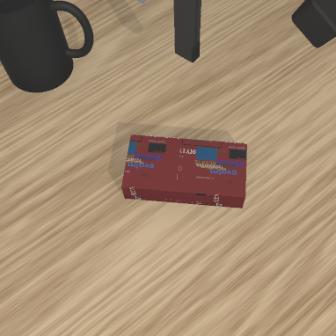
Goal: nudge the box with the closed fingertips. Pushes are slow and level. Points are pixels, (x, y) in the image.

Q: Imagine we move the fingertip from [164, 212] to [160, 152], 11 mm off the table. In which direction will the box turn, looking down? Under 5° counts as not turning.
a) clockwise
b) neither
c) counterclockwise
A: a
